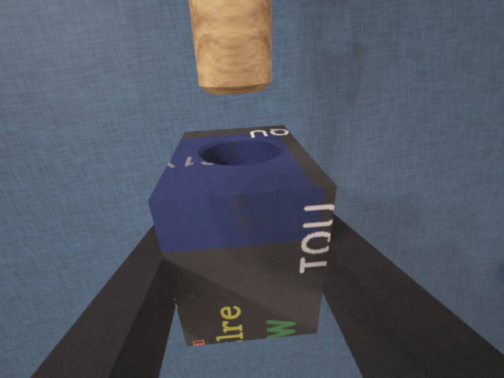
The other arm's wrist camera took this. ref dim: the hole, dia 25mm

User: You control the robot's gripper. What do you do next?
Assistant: It's lined up and straight, so slide it straight in.
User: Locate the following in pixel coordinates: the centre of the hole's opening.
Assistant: (241,149)
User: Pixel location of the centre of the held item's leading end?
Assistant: (236,90)
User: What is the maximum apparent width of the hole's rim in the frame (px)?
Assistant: 80
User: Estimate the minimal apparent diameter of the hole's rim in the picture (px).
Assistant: 26
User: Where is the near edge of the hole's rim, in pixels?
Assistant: (242,163)
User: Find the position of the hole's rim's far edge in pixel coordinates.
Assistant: (240,137)
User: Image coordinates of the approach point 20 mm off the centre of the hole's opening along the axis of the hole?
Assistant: (236,79)
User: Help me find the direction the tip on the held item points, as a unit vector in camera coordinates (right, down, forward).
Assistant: [0.05, 0.88, 0.47]
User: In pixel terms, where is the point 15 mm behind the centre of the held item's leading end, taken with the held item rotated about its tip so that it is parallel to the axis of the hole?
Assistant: (232,27)
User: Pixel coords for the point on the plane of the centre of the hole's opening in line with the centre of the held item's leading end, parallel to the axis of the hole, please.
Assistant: (239,149)
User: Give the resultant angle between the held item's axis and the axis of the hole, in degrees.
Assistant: 0
